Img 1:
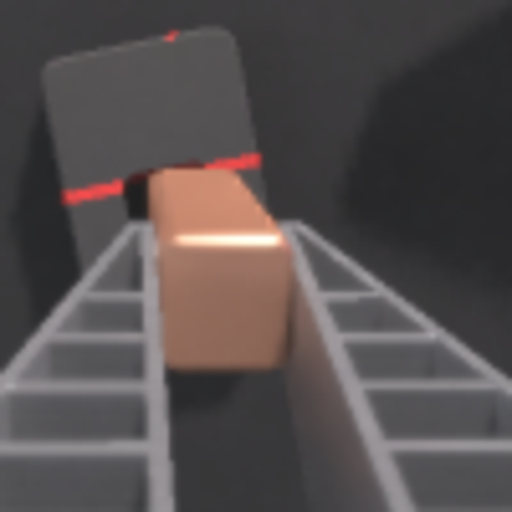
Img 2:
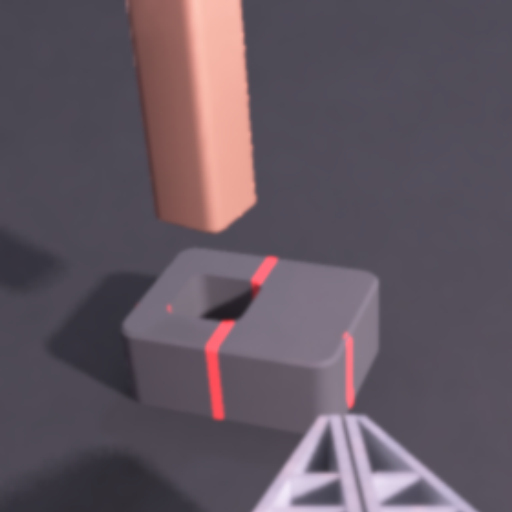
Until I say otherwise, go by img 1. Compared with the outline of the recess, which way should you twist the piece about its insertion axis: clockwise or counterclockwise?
Twist it counterclockwise.
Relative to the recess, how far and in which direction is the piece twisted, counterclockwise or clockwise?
It's twisted 11° clockwise.
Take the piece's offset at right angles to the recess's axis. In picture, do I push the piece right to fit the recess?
No
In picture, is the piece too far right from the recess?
Yes
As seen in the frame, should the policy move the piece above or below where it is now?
Below
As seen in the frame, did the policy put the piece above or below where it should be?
Above
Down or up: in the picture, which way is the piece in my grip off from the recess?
up
